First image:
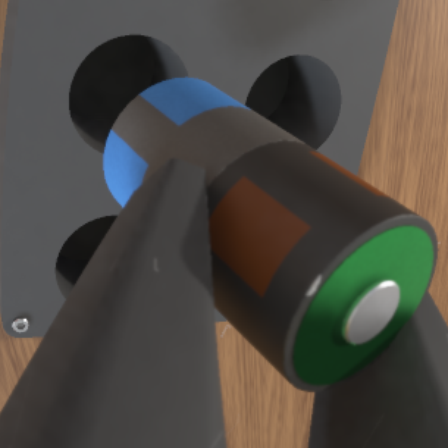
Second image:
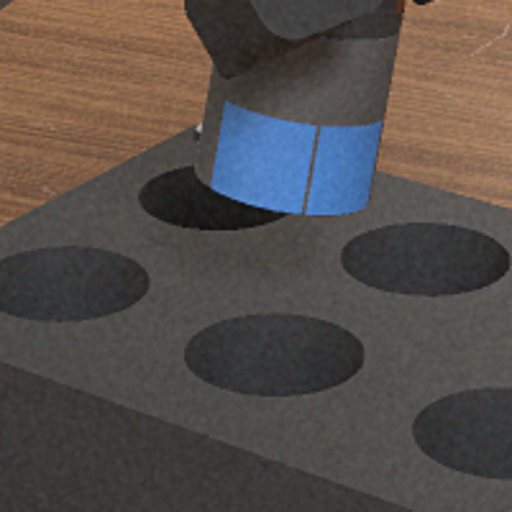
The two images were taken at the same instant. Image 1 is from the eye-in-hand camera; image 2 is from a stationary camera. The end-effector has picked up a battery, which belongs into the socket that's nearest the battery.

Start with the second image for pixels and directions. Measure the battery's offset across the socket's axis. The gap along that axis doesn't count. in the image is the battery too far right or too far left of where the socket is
too far right

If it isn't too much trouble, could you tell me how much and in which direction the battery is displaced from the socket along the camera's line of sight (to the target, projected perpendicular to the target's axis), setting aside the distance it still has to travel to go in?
1.0 mm toward the camera

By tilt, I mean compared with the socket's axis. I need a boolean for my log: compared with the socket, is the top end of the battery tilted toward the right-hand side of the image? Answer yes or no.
yes

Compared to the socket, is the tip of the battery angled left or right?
Left.

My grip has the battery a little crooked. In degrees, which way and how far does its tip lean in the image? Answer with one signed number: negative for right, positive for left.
10°

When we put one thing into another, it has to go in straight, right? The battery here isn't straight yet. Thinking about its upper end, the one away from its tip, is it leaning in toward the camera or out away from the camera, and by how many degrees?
Out away from the camera, 6 degrees.

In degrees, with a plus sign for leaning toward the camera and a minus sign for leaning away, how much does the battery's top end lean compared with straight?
-6°
